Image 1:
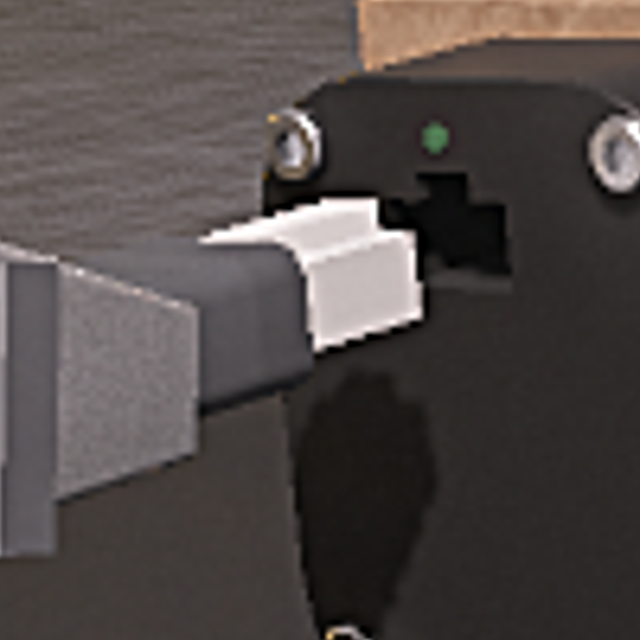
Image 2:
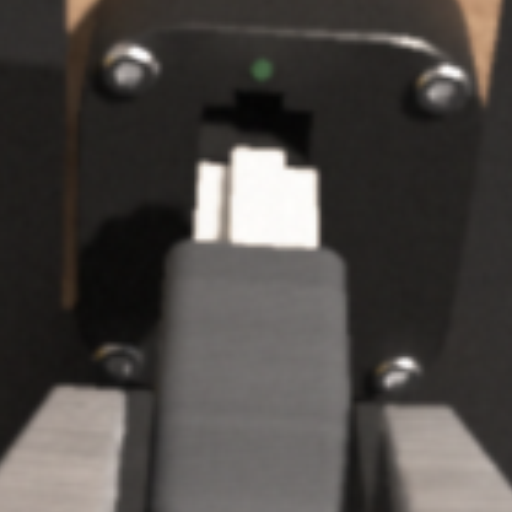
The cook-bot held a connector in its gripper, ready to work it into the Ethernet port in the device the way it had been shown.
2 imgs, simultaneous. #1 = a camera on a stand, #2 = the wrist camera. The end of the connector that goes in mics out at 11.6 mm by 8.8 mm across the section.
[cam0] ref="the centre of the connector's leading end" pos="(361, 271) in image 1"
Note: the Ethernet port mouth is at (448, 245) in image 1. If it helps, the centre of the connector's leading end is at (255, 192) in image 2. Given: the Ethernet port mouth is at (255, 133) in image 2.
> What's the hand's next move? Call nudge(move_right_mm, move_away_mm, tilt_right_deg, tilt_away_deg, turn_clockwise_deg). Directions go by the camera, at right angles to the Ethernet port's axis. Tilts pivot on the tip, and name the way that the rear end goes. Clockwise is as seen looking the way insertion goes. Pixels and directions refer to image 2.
nudge(-0.1, 0.0, 0, 0, 0)
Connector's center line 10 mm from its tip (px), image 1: (275, 297)
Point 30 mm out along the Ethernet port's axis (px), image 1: (192, 323)
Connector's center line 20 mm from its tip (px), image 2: (252, 318)
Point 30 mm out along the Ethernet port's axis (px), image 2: (253, 315)
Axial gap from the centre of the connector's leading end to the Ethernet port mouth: 10.5 mm
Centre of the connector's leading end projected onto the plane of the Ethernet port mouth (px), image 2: (256, 133)
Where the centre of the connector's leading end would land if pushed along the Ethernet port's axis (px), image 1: (449, 244)
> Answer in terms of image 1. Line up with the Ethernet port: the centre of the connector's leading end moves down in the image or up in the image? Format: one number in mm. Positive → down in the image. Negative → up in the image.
0.0
